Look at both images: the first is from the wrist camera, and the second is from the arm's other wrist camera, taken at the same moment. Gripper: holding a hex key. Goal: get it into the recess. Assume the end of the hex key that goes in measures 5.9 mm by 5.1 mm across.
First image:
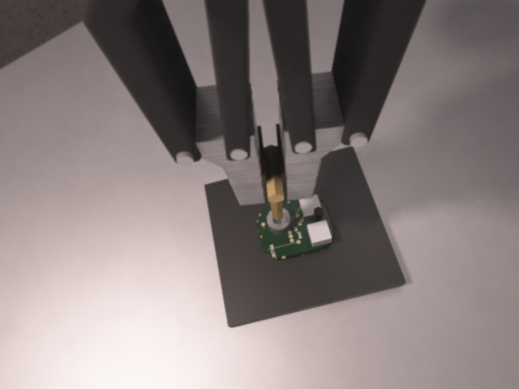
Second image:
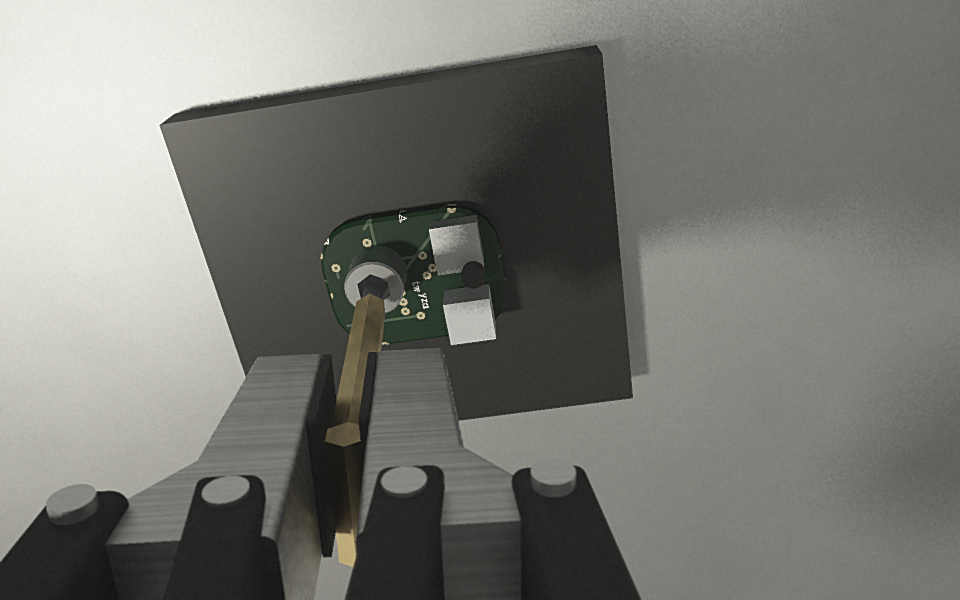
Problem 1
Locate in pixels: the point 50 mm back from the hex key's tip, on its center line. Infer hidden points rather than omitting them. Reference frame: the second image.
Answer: (346, 461)
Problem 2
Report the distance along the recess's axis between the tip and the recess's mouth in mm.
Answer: 5.7 mm
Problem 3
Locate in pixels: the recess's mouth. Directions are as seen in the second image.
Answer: (373, 289)
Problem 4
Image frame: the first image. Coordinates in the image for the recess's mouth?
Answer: (278, 218)
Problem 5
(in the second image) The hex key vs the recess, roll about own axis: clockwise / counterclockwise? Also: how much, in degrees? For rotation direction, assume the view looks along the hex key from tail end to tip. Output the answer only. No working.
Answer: clockwise, 8°
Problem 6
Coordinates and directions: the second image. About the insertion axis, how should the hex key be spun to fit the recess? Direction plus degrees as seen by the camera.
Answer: CCW 8°
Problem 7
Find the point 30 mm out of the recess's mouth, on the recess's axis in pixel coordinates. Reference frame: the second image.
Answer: (351, 373)
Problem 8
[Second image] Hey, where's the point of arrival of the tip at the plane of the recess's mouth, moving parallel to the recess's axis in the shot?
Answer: (374, 293)
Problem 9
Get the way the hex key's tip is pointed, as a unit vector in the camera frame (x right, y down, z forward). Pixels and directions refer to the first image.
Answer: [0.09, 0.48, 0.87]
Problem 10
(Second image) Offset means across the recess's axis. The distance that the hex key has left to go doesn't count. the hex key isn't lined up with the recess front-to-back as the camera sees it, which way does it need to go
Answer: forward, toward the camera
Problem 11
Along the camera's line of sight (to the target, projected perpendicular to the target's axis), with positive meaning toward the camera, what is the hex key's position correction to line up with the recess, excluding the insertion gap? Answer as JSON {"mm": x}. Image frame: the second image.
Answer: {"mm": 0.8}
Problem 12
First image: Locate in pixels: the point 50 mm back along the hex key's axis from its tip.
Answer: (271, 153)
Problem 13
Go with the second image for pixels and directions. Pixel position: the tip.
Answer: (371, 307)
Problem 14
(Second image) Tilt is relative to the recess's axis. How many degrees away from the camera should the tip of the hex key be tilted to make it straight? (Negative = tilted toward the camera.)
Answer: -5°
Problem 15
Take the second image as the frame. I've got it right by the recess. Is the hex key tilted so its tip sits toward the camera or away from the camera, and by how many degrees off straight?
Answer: Tip away from the camera, 5°
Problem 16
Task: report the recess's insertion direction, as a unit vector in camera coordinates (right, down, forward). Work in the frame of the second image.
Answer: [0.00, -0.46, 0.89]
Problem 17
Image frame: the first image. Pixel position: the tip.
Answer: (277, 215)
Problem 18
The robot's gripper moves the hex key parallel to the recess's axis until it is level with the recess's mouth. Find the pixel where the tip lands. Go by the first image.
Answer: (278, 219)
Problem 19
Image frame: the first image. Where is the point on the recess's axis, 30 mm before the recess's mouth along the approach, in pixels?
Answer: (271, 192)
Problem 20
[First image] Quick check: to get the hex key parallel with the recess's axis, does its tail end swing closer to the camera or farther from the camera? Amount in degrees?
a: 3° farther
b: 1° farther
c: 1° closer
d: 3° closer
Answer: d
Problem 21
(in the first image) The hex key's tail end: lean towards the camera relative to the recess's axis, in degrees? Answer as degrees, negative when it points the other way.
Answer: -3
